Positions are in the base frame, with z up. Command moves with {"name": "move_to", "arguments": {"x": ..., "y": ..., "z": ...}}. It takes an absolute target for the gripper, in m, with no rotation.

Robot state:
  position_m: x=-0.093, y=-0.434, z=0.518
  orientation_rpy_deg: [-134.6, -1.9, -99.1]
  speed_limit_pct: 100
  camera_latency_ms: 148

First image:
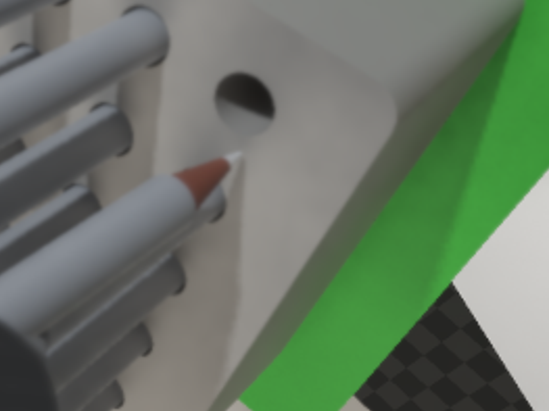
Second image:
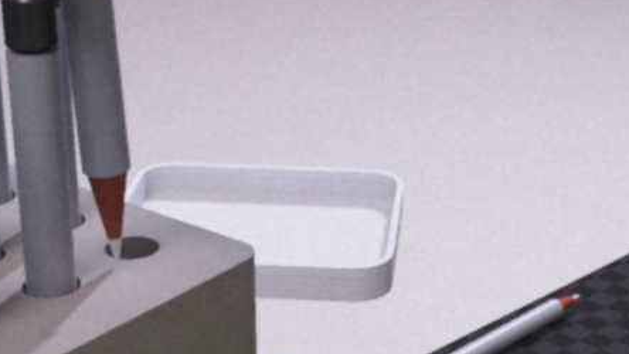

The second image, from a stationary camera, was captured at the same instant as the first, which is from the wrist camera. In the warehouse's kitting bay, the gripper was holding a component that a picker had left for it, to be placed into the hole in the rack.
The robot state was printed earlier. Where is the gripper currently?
x=-0.093, y=-0.434, z=0.518

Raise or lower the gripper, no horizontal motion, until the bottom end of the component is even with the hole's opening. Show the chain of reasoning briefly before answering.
Now at x=-0.093, y=-0.434, z=0.518
Move by x=0.000, y=0.000, z=-0.001
x: -0.093 + 0.000 = -0.093
y: -0.434 + 0.000 = -0.434
z: 0.518 - 0.001 = 0.517
=> {"name": "move_to", "arguments": {"x": -0.093, "y": -0.434, "z": 0.517}}
